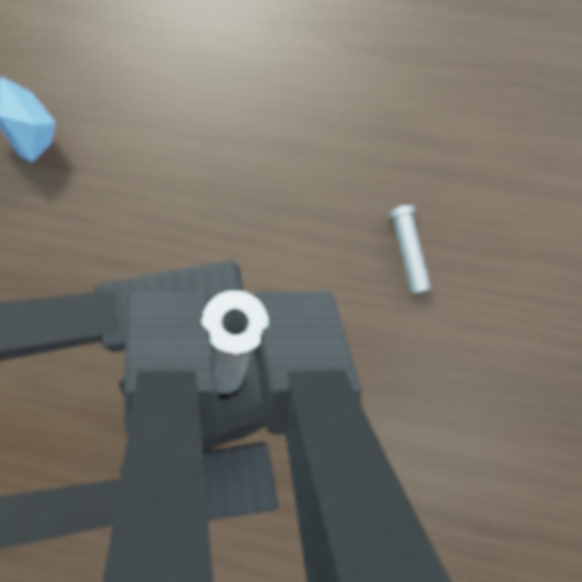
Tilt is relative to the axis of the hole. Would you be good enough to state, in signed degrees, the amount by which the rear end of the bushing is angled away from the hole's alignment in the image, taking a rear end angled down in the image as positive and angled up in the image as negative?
-3°

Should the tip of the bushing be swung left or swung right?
It should be swung left.

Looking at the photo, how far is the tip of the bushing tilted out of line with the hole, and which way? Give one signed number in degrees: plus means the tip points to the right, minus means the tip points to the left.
12°
